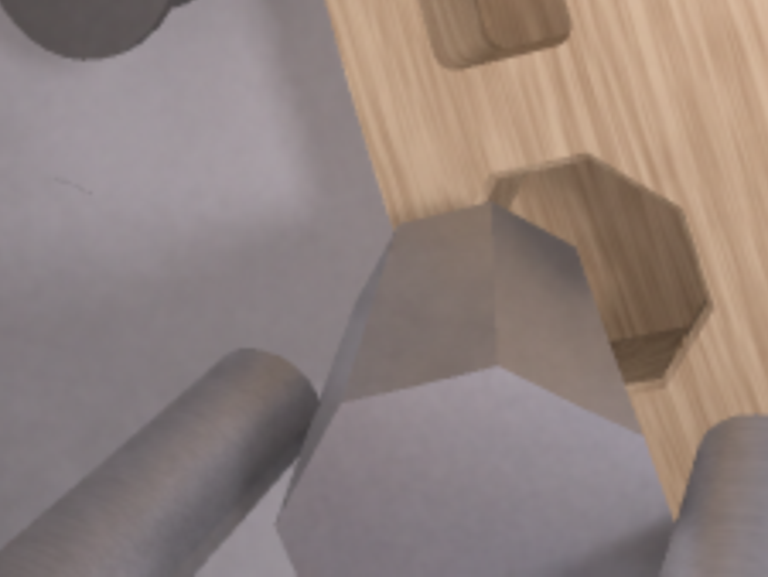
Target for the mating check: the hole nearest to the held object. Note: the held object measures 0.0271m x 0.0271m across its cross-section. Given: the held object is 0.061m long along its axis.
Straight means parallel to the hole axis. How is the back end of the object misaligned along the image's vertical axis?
Tilted up
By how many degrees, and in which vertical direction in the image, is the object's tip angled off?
5° down
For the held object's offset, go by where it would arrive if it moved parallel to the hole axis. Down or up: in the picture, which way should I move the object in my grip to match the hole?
up
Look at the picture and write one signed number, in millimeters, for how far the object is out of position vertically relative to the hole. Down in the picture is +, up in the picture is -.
+3.0 mm
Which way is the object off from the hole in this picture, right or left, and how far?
Left, 9.8 mm
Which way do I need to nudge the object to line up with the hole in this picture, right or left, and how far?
Right, 9.8 mm
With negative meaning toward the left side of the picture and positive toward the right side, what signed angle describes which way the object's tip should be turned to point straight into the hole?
+20°
